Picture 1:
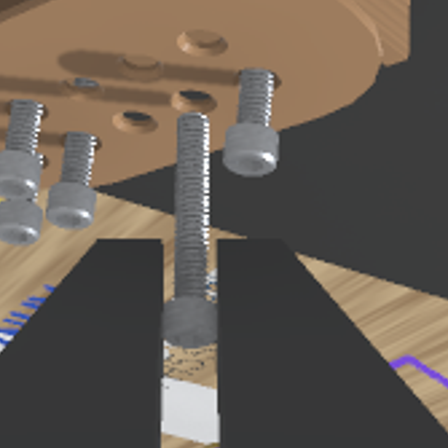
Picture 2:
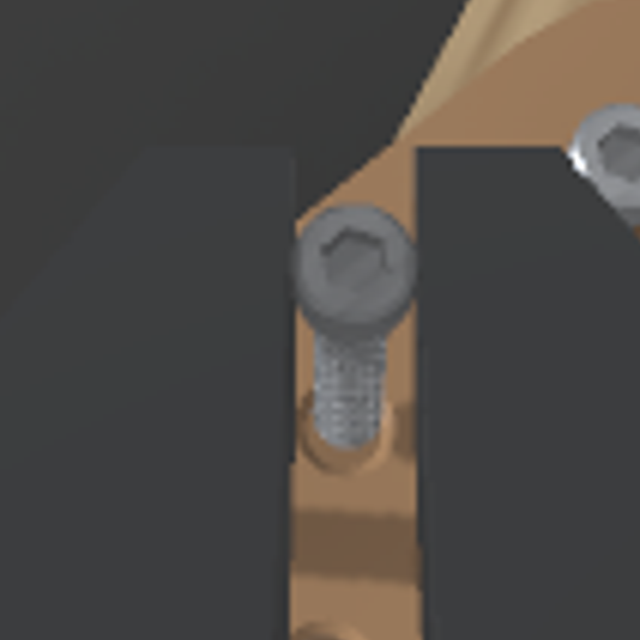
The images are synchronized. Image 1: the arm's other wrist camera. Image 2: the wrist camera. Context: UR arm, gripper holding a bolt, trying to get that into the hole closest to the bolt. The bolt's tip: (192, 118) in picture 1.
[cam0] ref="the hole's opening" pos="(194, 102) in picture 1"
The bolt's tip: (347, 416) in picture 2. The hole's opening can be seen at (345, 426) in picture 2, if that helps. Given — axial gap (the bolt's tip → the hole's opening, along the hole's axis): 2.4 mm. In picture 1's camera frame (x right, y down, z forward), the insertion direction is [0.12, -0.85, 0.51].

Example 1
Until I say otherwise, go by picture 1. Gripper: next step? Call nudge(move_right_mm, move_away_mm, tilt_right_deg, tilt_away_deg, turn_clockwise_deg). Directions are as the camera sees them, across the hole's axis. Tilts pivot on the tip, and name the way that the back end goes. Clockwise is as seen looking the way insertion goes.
nudge(-0.1, 0.1, -4, 0, 0)
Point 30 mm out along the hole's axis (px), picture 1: (170, 331)
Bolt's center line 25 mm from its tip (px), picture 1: (190, 310)
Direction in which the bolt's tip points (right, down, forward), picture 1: [0.04, -0.86, 0.51]
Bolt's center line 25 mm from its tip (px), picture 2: (353, 282)
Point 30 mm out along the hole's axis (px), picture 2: (399, 265)
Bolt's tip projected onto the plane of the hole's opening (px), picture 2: (343, 427)
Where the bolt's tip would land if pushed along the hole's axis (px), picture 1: (194, 102)
